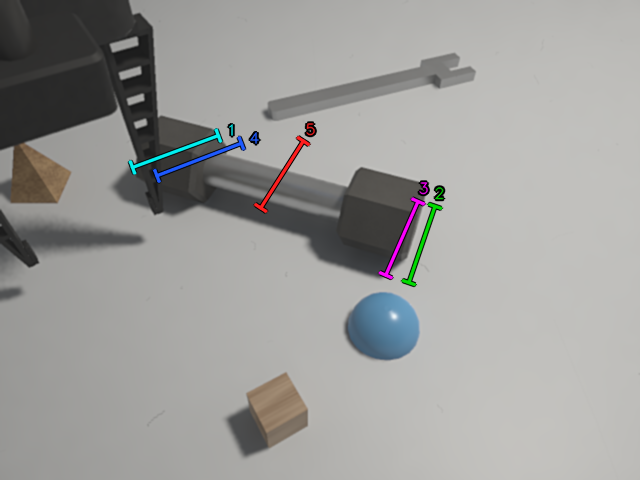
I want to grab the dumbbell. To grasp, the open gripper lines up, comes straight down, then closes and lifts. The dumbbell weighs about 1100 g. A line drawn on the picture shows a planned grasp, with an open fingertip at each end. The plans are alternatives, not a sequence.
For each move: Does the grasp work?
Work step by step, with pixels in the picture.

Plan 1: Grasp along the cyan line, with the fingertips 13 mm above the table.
Open fingertips: (132, 167) and (218, 135)
Way in: clear.
The fingers overlap it by 34 mm from their tips.
They meet a corner or a slope.
That's too steep for friction to hold.
Answer: No

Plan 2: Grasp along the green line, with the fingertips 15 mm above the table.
Open fingertips: (408, 282) and (435, 206)
Way in: clear.
Between the pads: nothing. They close 3 mm to the side of it.
Answer: No
